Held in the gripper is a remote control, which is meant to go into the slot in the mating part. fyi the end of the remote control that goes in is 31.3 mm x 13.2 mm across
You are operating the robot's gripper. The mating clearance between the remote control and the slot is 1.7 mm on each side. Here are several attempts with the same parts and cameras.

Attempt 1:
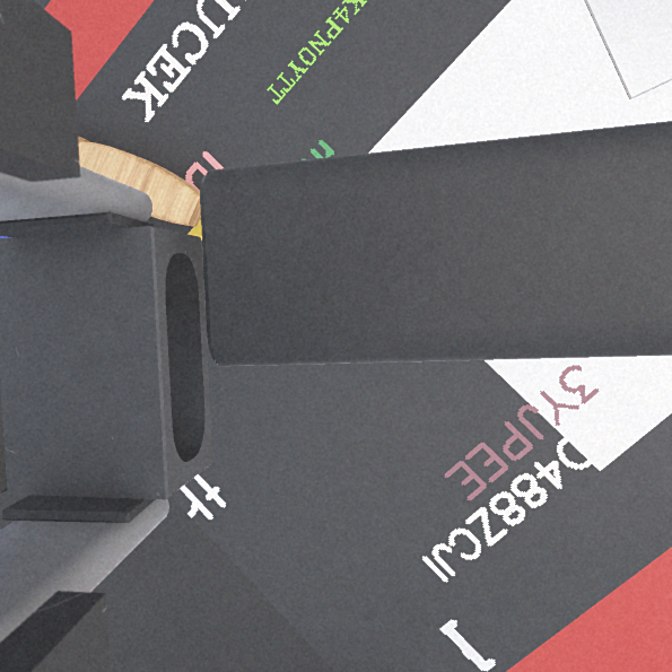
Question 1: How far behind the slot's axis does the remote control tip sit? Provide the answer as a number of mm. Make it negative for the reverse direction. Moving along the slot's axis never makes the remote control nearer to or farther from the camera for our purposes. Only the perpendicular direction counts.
-1.9

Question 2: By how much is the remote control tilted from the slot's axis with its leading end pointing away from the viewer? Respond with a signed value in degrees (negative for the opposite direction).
0

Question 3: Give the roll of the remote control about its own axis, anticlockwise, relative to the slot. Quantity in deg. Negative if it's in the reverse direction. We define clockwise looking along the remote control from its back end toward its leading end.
0

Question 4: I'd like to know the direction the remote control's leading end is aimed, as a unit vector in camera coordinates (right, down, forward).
[-0.96, 0.03, 0.29]

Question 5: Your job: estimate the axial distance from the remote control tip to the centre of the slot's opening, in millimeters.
6.2 mm

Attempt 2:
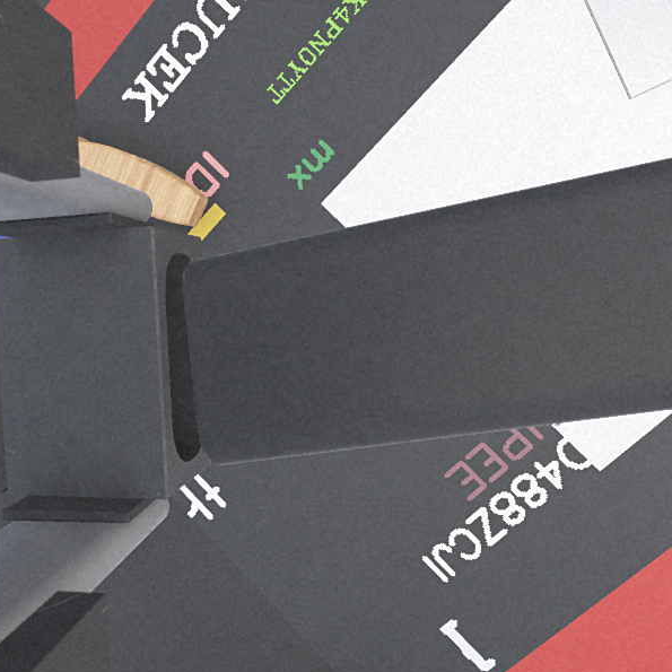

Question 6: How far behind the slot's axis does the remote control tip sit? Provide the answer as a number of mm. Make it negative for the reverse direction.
-9.1

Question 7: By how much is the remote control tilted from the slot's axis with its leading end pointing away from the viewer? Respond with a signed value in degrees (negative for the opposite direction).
+1

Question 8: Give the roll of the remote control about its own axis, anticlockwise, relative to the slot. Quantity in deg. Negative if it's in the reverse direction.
-13

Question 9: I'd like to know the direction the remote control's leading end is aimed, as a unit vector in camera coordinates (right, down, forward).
[-0.94, 0.17, 0.30]

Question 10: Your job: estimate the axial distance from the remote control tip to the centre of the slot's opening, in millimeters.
6.0 mm

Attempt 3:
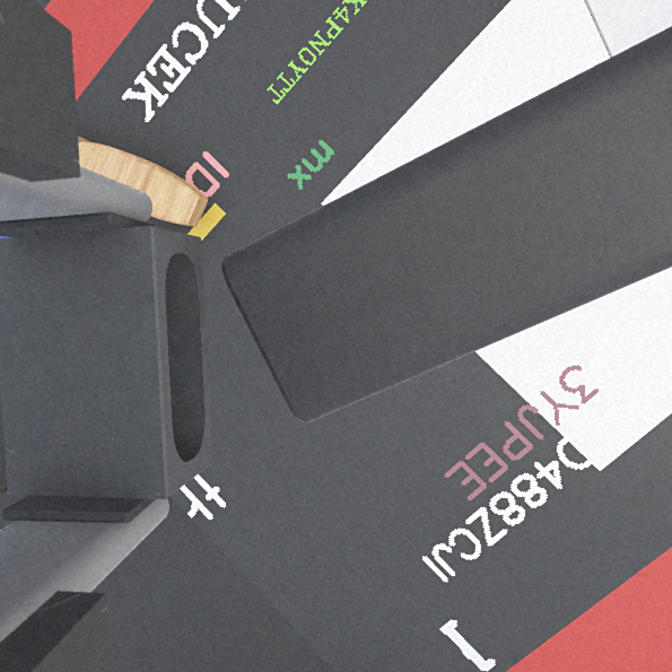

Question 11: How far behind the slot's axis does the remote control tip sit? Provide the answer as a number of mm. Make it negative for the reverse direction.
+5.3

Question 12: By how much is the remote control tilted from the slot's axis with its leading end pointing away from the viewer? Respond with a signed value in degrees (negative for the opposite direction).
+1

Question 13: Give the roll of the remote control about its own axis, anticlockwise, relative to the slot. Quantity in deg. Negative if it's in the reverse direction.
+8

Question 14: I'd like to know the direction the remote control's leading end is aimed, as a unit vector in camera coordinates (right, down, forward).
[-0.87, 0.42, 0.27]

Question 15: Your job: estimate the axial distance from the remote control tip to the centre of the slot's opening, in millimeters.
12.1 mm

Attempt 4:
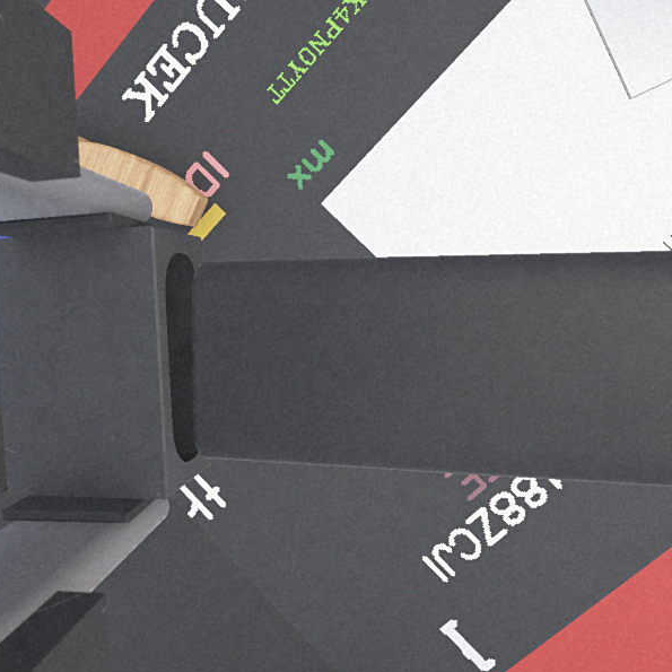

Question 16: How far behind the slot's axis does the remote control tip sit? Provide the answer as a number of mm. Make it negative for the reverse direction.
-3.9

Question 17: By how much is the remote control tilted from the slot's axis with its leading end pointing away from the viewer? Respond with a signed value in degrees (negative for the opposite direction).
0

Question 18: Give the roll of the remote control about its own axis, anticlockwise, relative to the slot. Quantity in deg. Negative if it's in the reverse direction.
0

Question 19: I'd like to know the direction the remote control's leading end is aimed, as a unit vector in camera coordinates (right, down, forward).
[-0.96, -0.01, 0.29]

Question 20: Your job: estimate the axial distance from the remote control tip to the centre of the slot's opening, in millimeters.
4.4 mm

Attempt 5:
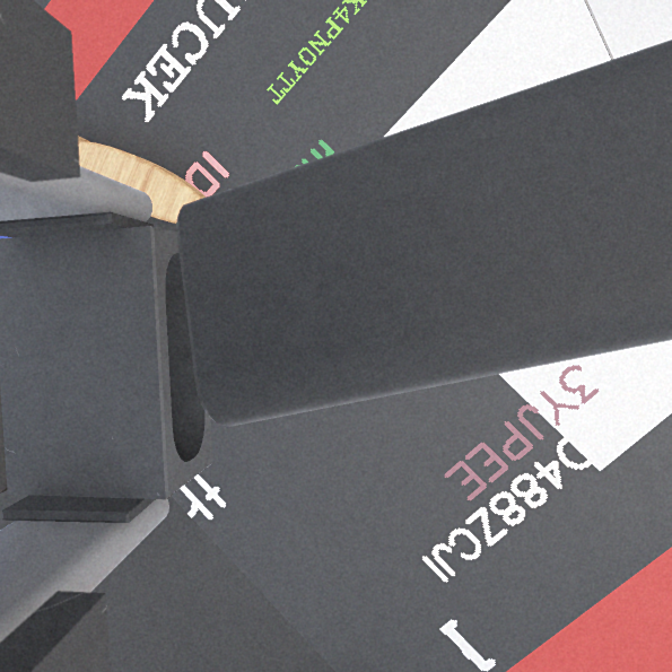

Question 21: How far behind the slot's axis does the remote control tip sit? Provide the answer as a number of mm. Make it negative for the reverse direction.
-19.5

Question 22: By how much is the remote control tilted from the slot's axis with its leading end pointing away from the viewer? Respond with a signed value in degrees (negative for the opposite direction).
+7

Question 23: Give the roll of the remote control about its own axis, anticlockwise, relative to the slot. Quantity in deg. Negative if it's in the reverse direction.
-15

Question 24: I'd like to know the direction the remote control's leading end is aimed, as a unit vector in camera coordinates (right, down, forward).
[-0.89, 0.22, 0.39]

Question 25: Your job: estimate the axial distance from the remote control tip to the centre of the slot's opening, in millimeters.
10.0 mm
